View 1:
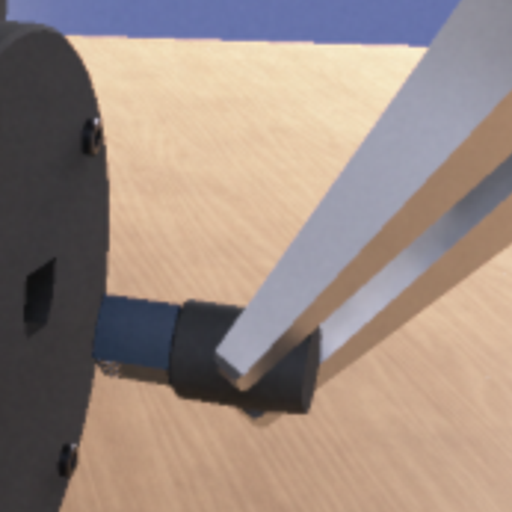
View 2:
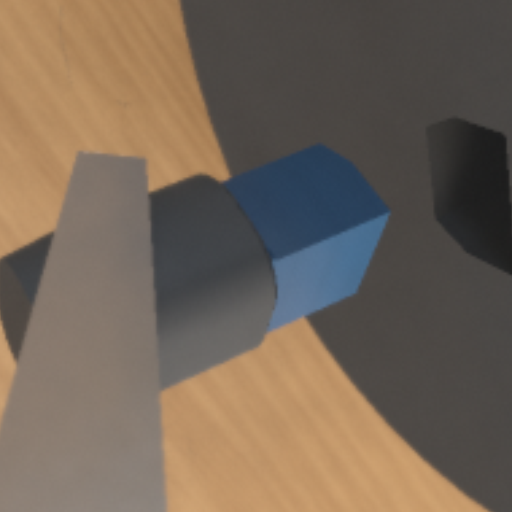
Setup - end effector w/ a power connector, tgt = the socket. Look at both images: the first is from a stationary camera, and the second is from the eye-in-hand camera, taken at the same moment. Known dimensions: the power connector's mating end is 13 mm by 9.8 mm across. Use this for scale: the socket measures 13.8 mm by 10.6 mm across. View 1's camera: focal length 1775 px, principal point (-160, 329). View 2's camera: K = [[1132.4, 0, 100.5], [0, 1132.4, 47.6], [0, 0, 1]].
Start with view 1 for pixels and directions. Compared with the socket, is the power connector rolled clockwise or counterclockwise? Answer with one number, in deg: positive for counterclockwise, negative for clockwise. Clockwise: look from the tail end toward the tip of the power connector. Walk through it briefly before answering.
Across its tip, its midline runs from (97, 366) to (110, 307)
Matched to the socket, that would run from (101, 367) to (106, 306)
So it's rolled about 33° clockwise
=> -33
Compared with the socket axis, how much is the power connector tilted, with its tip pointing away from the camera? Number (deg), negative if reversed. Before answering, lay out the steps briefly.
If it were straight, the power connector would be seen about 75° from end-on
It's seen about 76° from end-on
Its tail end leans 76 - 75 = 1° farther from the camera, so its tip points closer to the camera
=> -1
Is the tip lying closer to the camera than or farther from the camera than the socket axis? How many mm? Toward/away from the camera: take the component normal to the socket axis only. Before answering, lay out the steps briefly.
View 1: tip at (104, 336), socket at (39, 299)
View 2: tip at (342, 211), socket at (469, 189)
Let g be the gap along the axis, d the offset away from view 1's camera, and s the offset downward in view 1
s ≈ 4.2 mm
In view 1 it looks 10.7 mm out along the axis: 0.95 g + 0.3 d = 10.7
In view 2 it looks -2.4 mm across the axis (down is positive): 0.66 d - 0.75 s = -2.4
Solving: g = 10.9 mm, d = 1.1 mm
=> Farther, 1.1 mm
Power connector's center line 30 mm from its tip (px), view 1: (301, 366)
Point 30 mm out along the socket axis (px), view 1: (229, 328)
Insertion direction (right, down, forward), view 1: [-0.90, -0.15, 0.40]
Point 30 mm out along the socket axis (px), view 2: (183, 304)
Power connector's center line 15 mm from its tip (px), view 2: (201, 271)
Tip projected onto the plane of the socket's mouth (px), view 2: (437, 174)
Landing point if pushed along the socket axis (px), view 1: (37, 326)
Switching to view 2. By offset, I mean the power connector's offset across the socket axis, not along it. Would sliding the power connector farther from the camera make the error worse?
Yes
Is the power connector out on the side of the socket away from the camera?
Yes
